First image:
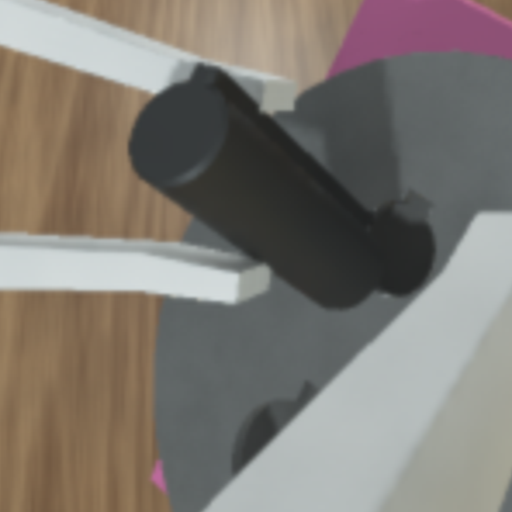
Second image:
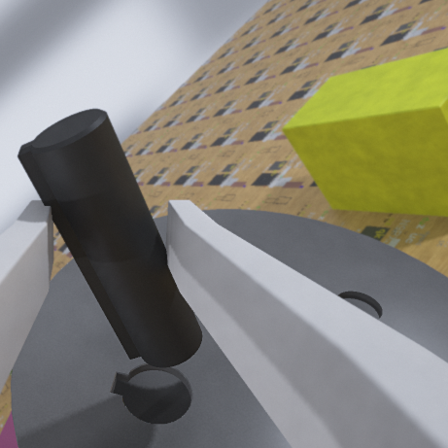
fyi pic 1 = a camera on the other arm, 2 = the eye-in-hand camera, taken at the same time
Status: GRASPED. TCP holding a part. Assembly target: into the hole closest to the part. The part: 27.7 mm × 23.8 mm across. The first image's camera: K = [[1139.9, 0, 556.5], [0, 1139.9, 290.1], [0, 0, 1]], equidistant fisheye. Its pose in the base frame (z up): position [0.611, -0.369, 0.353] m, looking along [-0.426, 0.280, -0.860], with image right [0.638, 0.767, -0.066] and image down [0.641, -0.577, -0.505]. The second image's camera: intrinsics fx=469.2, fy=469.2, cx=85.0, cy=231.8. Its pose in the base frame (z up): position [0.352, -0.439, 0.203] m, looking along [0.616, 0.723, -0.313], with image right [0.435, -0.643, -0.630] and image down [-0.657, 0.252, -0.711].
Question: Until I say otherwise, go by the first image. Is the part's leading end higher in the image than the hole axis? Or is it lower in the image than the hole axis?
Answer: lower
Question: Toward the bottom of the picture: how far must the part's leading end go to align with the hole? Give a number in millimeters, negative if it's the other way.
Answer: -5.5
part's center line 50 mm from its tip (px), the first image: (259, 199)
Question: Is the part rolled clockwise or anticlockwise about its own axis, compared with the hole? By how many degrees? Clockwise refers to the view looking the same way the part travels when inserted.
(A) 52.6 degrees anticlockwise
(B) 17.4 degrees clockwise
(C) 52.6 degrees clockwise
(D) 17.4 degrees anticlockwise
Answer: D
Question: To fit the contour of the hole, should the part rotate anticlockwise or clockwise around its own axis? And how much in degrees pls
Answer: clockwise, 17.4 degrees
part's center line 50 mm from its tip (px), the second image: (118, 235)
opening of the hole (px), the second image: (156, 391)
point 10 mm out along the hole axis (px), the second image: (156, 376)
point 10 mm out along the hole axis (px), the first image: (374, 249)
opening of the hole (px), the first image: (394, 249)
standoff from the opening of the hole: 25.8 mm
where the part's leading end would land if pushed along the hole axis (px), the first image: (397, 269)
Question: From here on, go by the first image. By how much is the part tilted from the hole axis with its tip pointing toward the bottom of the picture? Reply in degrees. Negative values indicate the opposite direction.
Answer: +18.4
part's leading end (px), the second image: (171, 343)
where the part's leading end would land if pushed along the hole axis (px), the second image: (168, 385)
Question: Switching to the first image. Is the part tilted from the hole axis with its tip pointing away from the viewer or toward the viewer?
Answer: away
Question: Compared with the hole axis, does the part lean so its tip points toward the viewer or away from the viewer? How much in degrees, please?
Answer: away, 11.2 degrees
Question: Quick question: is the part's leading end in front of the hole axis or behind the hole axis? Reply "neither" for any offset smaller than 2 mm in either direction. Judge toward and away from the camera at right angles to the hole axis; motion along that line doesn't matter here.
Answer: neither
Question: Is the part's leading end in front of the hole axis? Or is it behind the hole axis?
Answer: in front
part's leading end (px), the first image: (344, 268)
